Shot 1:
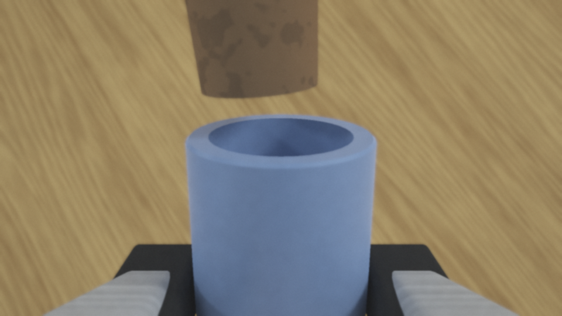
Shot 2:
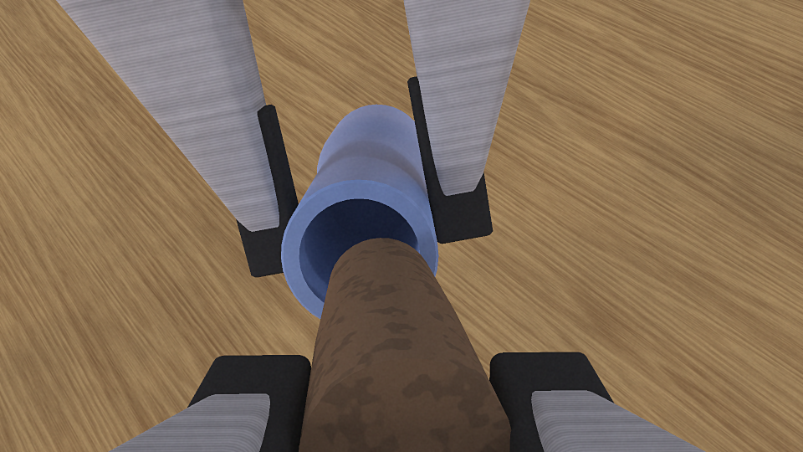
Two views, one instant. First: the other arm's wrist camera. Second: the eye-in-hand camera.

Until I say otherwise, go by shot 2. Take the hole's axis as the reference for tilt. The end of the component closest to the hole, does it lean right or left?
It leans left.
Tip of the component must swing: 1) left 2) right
2
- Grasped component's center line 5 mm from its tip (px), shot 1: [256, 47]
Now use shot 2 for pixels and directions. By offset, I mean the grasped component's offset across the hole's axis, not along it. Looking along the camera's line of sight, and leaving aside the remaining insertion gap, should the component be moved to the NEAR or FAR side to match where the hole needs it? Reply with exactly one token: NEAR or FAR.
NEAR
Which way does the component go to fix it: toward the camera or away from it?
Toward the camera, 2.5 mm.
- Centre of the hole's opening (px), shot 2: [359, 257]
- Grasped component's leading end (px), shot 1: [259, 87]
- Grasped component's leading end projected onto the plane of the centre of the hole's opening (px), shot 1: [260, 127]
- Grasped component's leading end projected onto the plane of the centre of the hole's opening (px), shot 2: [381, 275]
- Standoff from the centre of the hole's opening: 5.4 mm
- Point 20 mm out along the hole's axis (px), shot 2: [351, 306]
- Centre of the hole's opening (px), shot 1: [281, 134]
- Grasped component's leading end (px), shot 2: [381, 288]
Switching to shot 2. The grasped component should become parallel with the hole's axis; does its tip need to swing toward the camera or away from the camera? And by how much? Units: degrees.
Toward, 1 degree
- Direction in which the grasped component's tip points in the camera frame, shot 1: [0.07, 0.95, 0.30]
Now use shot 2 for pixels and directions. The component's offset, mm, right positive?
3.6 mm
